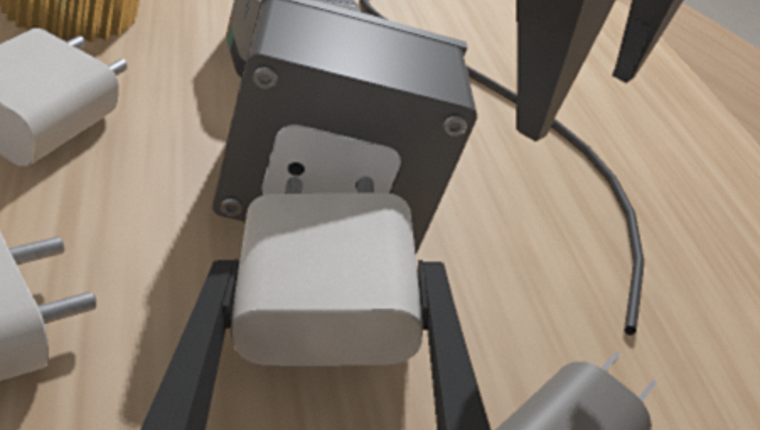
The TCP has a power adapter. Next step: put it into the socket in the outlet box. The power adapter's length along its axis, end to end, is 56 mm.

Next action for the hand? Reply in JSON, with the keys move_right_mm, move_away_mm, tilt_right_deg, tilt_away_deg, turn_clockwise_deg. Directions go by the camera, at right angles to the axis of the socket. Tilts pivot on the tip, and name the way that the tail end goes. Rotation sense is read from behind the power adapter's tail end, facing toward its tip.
{"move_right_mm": 0.0, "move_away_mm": 0.2, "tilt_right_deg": -1, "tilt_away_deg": 0, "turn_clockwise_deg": 16}
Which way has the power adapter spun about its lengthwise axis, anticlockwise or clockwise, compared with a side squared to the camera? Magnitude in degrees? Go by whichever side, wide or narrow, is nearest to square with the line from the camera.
2° anticlockwise
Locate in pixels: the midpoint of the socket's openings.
(330, 177)
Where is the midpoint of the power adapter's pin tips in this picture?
(329, 182)
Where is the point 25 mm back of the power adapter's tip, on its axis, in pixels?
(328, 244)
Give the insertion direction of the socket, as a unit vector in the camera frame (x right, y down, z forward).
[0.00, -0.52, 0.85]
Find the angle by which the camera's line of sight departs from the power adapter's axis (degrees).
37
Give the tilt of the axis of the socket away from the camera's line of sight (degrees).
37
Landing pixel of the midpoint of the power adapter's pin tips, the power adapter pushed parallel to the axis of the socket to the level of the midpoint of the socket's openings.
(330, 176)
